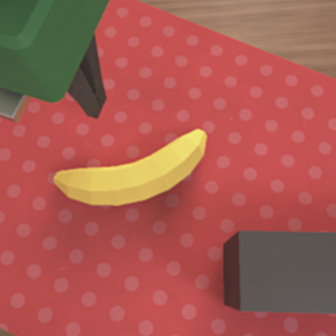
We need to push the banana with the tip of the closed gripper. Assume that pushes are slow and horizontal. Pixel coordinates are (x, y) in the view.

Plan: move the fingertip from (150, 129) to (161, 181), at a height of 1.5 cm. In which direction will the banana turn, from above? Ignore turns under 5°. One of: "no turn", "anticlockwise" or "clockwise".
clockwise
